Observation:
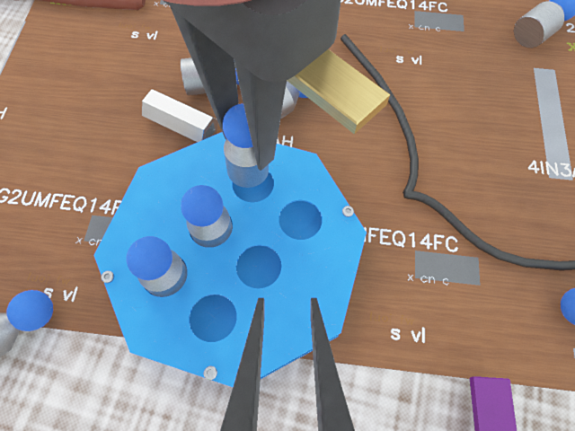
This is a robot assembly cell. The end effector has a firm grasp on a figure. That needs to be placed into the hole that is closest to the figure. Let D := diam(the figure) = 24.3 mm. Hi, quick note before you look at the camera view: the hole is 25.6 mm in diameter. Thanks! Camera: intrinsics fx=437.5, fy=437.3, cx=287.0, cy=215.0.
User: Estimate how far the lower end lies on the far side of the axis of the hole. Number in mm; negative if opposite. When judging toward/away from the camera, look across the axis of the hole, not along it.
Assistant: 2.9

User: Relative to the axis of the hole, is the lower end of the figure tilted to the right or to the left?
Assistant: left

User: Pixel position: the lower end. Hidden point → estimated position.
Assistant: x=247, y=169

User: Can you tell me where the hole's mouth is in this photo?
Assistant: x=253, y=183

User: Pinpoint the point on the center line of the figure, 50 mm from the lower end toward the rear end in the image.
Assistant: x=244, y=116

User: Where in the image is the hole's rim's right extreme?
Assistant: x=273, y=180

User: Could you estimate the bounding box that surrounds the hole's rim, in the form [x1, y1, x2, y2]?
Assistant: [232, 165, 274, 202]

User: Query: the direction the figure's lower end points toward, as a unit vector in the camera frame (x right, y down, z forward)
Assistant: [-0.04, 0.42, 0.91]

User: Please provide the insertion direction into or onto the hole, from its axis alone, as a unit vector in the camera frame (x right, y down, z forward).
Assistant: [-0.01, 0.40, 0.92]

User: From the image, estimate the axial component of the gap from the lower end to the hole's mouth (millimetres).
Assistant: 12.4 mm

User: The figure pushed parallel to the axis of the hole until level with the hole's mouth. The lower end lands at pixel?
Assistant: x=249, y=179

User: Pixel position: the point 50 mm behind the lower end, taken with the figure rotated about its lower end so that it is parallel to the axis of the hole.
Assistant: x=240, y=118
